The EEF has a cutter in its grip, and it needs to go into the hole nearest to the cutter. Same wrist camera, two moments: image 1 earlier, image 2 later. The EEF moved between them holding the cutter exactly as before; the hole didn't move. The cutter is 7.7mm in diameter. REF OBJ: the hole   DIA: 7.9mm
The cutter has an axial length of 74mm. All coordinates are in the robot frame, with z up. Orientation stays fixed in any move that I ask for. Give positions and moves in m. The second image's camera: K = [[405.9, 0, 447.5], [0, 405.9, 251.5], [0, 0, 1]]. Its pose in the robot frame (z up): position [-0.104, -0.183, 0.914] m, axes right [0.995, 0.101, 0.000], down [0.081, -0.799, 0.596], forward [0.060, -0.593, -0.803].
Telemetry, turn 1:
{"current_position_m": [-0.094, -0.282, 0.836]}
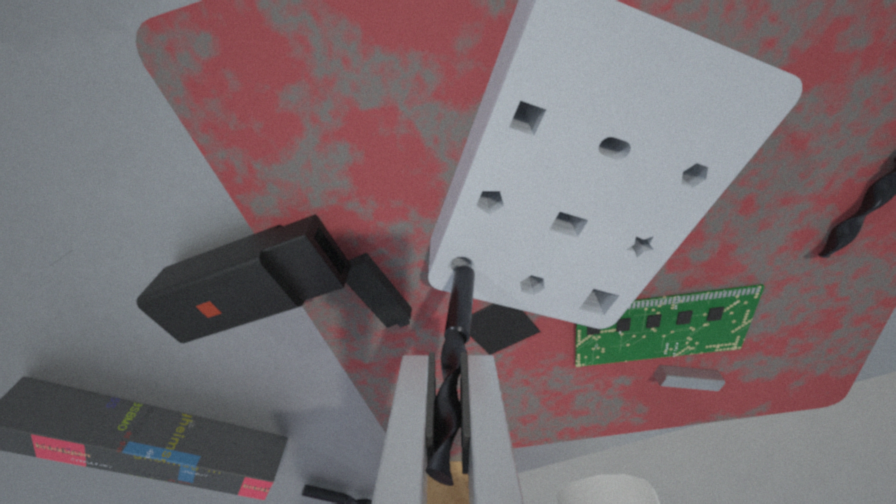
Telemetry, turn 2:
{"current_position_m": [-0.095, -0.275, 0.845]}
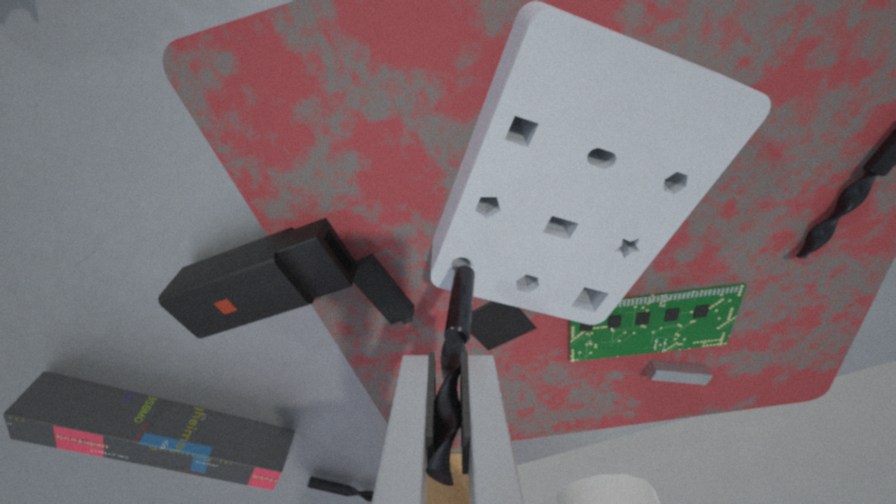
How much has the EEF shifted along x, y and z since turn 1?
[-0.001, 0.007, 0.009]
